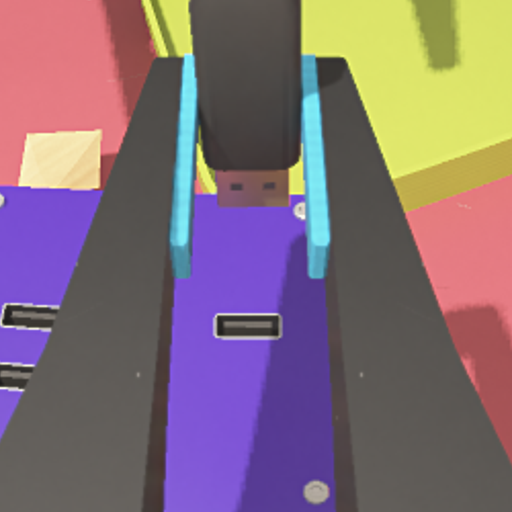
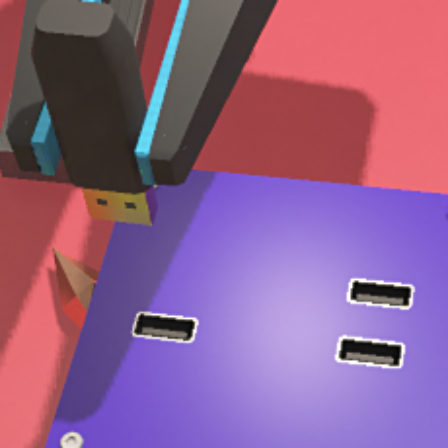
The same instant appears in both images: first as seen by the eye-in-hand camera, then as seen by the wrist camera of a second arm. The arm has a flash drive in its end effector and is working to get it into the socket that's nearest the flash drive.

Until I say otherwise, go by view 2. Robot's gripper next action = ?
Swing the flash drive's back end 2.0° left, pivoting on its leading end. Shift the flash drive 1 mm right. Then push it straight in.
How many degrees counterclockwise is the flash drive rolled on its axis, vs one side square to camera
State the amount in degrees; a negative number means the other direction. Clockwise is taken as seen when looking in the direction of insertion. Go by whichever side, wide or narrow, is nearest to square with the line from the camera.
-25.5
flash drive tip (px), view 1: (253, 197)
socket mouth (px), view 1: (248, 326)
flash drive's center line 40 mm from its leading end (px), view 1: (245, 14)
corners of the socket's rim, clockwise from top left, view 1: (216, 314), (279, 315), (279, 337), (215, 336)
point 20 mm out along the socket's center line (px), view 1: (248, 271)
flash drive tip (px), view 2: (124, 212)
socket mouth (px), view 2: (164, 327)
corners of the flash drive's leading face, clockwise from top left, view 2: (95, 199), (158, 206), (153, 226), (89, 218)
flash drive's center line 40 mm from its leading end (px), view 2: (85, 59)
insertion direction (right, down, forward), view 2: [0.10, 0.51, 0.85]
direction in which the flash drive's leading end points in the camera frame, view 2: [0.06, 0.51, 0.86]
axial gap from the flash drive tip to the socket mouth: 41 mm
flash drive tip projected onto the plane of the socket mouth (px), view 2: (161, 329)
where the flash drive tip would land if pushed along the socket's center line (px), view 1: (251, 323)
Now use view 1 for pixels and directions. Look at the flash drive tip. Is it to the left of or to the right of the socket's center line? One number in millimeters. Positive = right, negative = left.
1
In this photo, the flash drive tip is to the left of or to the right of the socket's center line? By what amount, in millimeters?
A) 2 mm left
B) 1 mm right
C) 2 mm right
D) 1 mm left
B
